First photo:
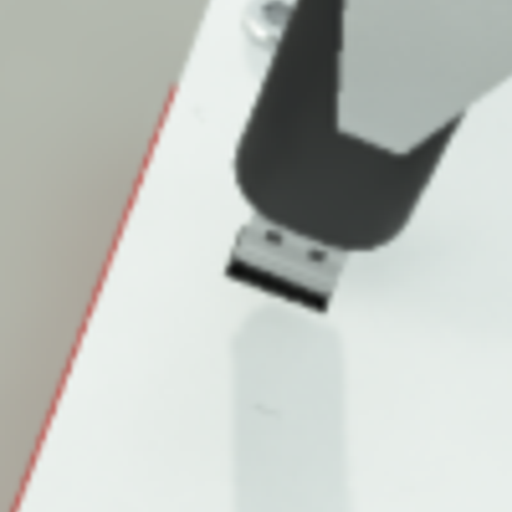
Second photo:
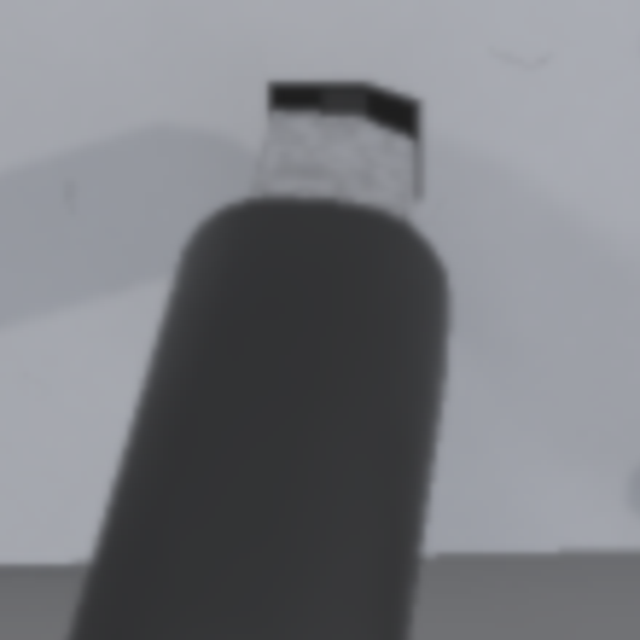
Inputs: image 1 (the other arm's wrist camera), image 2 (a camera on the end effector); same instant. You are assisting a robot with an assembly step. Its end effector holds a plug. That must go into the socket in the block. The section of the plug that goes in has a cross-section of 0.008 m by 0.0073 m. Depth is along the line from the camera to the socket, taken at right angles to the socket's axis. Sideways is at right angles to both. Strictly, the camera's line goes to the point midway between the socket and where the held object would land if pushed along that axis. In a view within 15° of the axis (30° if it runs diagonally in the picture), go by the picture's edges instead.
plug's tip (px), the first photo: (296, 239)
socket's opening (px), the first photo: (287, 257)
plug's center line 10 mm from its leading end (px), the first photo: (322, 181)
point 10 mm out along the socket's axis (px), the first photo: (320, 185)
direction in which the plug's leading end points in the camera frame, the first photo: [-0.16, 0.32, 0.93]
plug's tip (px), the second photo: (343, 182)
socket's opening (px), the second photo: (346, 152)
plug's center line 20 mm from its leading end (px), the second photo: (292, 419)
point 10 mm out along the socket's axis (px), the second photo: (353, 261)
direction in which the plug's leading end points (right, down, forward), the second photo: [0.15, -0.47, 0.87]
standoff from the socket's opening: 2.8 mm
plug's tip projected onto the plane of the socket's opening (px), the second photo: (341, 152)
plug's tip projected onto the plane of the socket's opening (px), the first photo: (287, 259)
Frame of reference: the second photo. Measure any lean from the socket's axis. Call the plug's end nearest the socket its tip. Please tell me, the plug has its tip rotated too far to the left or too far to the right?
Too far to the right.
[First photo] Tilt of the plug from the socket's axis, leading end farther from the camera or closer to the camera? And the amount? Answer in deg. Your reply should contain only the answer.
8° farther
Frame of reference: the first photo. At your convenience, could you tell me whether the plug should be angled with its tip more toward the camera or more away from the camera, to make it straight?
Toward
